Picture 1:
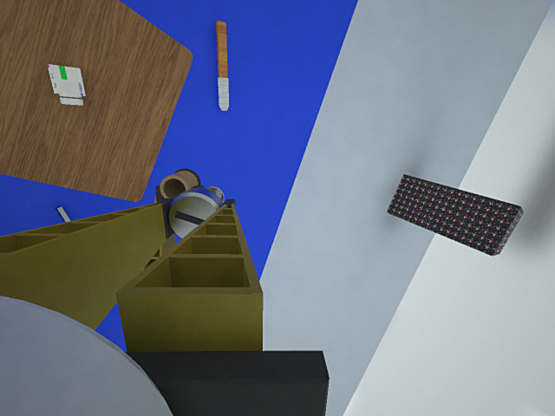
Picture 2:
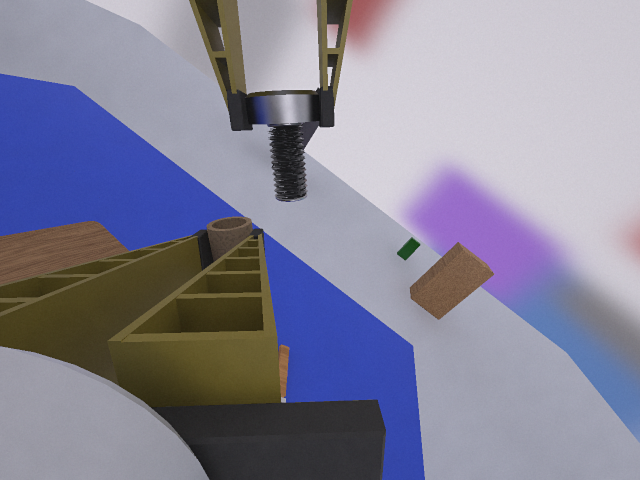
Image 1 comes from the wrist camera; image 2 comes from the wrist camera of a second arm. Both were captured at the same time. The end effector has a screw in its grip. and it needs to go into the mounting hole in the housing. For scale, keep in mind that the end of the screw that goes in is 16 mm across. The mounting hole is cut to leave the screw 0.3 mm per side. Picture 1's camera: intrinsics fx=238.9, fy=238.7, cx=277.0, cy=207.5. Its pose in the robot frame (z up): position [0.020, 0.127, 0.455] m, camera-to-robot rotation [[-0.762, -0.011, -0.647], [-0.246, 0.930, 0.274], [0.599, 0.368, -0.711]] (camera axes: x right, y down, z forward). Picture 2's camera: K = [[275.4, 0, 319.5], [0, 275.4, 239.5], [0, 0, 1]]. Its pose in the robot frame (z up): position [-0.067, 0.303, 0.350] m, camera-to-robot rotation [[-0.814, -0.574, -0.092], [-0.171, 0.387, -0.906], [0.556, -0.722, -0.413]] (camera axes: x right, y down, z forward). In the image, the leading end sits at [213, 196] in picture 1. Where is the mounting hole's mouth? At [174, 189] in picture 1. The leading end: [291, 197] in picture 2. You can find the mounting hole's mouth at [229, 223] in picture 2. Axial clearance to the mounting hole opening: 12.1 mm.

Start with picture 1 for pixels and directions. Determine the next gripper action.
Tilt the screw's tail end 2° toward the top of the picture, pivoting on its leading end. Move the screw 32 mm to the left and 3 mm toward the top of the picture. Then slide it straight in.
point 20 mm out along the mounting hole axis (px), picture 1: [163, 195]
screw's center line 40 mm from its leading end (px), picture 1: [196, 217]
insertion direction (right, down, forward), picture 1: [-0.03, -0.29, 0.96]
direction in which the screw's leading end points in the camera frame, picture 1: [-0.02, -0.33, 0.94]
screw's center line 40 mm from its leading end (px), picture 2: [283, 104]
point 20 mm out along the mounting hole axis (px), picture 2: [222, 183]
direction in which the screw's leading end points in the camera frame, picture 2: [0.04, 0.90, 0.43]
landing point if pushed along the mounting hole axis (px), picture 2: [293, 221]
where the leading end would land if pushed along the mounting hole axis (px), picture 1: [217, 192]
